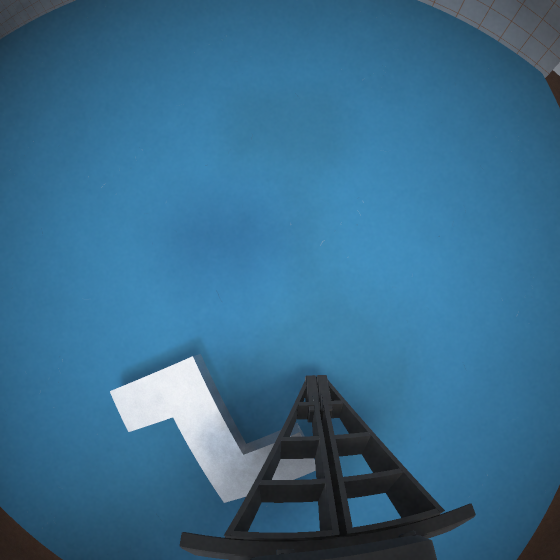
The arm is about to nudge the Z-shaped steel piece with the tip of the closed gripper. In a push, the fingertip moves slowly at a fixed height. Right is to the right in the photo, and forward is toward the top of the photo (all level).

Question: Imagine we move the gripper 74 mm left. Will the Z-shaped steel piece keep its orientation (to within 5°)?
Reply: No.

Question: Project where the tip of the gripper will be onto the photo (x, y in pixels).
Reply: (172, 377)
